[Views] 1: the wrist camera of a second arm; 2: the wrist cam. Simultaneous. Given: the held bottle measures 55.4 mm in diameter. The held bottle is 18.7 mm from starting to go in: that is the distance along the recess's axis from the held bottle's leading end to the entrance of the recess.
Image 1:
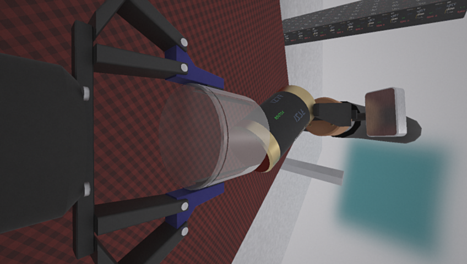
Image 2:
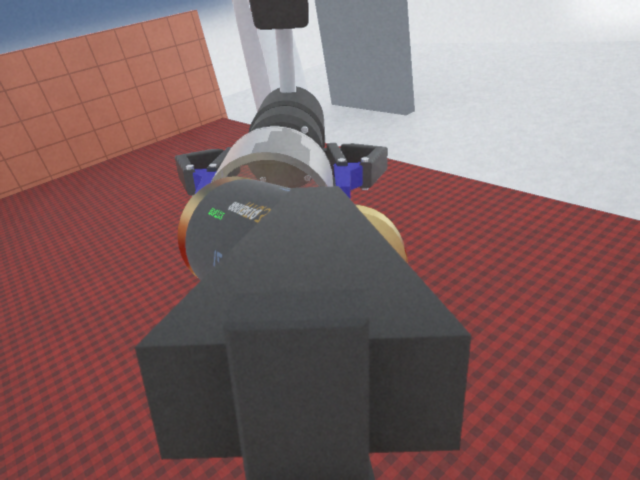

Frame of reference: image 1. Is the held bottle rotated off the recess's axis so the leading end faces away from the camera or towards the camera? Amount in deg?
16° away
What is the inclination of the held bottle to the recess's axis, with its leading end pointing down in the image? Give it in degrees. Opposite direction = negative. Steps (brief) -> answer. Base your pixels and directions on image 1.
Leading end at [247, 151]
50 mm back along its center line: [274, 124]
If it were straight, that would be at [271, 147]
The difference has a component of 22.4 px up in the image
At about 0.86 px/mm, that's 22.4 / 0.86 = 26.0 mm
Its tail end leans asin(26.0 / 50) = 31° that way, so its leading end points down in the image
Answer: 31
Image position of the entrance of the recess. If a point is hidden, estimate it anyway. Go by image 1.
[234, 135]
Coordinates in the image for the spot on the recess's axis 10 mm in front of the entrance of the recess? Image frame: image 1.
[241, 134]
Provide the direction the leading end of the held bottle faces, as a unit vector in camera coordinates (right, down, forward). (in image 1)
[-0.66, 0.55, -0.52]
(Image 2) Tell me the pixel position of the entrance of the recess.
[269, 216]
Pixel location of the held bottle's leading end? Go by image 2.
[233, 232]
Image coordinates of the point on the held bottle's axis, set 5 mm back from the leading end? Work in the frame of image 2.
[237, 234]
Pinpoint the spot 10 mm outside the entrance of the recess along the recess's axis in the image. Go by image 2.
[268, 224]
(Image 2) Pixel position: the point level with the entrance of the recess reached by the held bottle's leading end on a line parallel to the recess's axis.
[239, 216]
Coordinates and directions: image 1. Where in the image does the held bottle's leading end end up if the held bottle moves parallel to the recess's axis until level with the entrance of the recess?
[234, 153]
